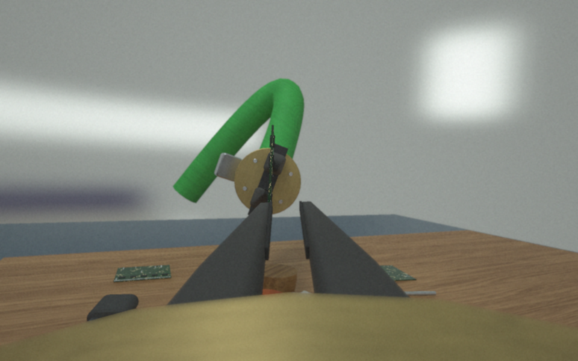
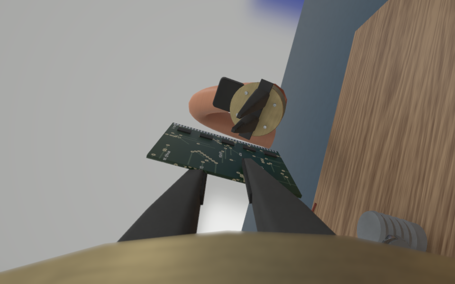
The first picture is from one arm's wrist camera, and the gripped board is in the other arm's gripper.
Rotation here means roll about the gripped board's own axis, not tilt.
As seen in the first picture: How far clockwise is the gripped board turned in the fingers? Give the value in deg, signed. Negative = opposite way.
-18
